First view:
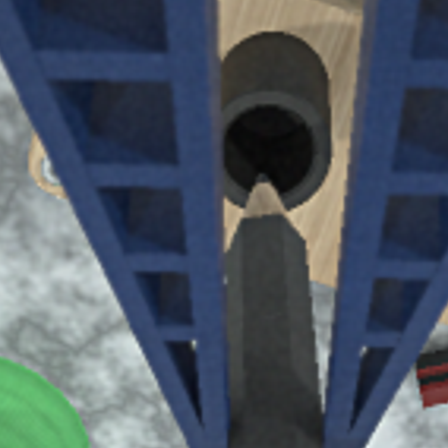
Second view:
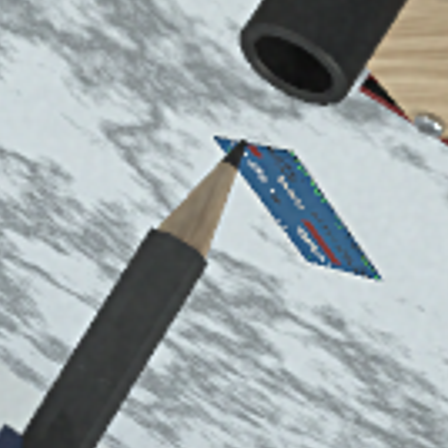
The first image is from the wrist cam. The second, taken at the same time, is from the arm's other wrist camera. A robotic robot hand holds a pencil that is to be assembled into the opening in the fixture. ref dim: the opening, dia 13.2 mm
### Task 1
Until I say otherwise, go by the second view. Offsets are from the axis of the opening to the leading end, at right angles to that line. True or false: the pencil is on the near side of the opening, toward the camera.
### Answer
True
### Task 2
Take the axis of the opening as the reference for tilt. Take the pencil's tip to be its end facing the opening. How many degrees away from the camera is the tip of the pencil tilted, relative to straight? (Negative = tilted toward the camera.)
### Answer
-6°
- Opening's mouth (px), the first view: (267, 153)
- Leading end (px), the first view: (262, 177)
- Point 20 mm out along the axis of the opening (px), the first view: (263, 207)
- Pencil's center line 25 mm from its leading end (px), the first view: (267, 274)
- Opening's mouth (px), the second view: (291, 67)
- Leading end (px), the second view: (244, 140)
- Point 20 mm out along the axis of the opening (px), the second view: (222, 171)
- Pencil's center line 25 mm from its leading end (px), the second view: (155, 284)
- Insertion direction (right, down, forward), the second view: [0.54, -0.80, 0.27]
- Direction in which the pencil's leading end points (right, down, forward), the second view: [0.52, -0.84, 0.16]
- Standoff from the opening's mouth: 15.0 mm
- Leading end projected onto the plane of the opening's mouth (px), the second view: (296, 62)
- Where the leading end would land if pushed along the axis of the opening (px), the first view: (265, 138)
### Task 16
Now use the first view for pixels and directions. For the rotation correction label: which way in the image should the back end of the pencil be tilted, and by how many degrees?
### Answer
Left, 3°
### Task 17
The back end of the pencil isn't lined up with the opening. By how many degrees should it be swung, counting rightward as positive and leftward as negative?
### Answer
-3°
